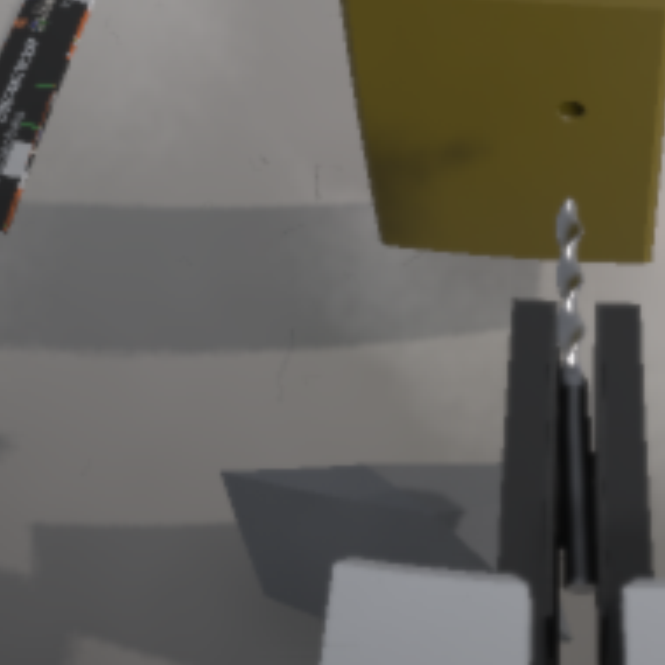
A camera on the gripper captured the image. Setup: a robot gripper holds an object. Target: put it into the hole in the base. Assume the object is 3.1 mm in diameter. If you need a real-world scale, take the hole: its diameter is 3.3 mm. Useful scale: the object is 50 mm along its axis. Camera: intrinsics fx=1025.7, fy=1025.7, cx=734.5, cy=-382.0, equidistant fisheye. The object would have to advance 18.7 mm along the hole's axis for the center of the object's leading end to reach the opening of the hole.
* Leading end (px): [569, 207]
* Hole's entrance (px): [571, 111]
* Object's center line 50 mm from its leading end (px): [581, 589]
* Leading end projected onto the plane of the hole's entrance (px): [573, 97]
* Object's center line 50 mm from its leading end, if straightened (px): [563, 613]
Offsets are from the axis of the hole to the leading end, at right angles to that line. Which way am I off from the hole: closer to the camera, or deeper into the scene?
Closer to the camera.
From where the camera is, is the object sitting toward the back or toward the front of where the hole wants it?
front
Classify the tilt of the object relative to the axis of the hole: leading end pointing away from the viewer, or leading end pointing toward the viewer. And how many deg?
Away, 8°
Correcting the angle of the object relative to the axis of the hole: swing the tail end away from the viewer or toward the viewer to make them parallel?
Away
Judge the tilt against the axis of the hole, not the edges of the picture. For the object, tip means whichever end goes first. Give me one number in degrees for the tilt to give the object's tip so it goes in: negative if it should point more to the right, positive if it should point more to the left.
-2°
